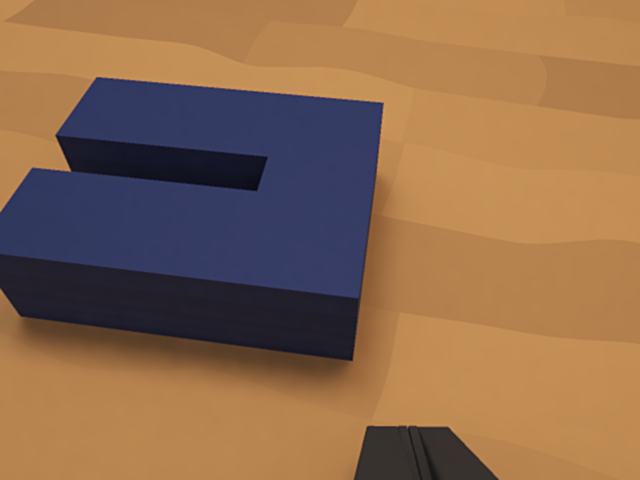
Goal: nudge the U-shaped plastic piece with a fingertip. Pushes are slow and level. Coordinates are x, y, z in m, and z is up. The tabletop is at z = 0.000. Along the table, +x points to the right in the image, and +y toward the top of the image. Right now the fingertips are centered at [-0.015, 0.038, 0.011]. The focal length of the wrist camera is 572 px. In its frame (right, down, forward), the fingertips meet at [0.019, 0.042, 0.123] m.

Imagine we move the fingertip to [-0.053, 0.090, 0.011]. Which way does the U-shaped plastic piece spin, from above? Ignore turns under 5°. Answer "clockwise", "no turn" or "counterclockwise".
counterclockwise
